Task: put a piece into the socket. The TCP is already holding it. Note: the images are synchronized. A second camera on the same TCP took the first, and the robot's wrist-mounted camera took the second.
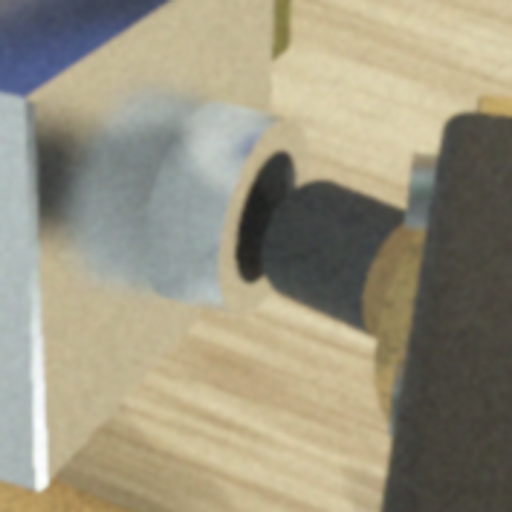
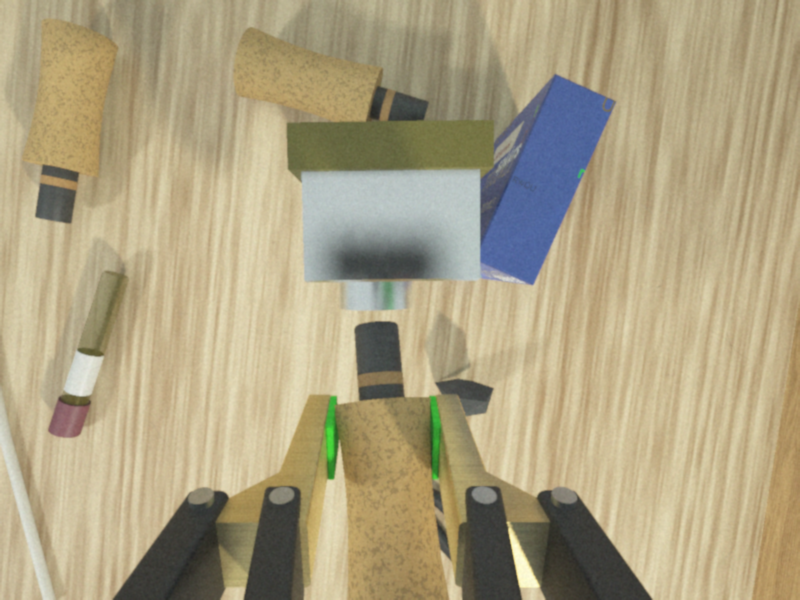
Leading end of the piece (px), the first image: (303, 236)
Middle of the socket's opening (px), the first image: (266, 216)
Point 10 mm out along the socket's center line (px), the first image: (358, 238)
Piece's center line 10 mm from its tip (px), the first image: (379, 268)
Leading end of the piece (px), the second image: (376, 325)
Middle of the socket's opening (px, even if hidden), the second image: (376, 307)
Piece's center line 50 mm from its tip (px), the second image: (391, 523)
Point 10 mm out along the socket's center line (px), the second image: (376, 343)
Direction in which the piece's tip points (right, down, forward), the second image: [-0.08, -0.96, 0.27]
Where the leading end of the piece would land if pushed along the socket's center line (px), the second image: (375, 307)
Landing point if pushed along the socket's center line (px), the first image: (258, 225)

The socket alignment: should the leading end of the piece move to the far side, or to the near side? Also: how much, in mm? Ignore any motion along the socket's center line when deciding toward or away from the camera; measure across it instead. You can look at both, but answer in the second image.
Far side, 1.8 mm

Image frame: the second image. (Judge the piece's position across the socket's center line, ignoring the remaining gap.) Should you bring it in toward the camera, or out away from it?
Out away from it

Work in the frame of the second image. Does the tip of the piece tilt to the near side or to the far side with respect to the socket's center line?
Far side

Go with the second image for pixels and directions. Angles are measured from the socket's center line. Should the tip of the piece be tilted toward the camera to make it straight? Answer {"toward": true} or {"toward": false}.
{"toward": true}
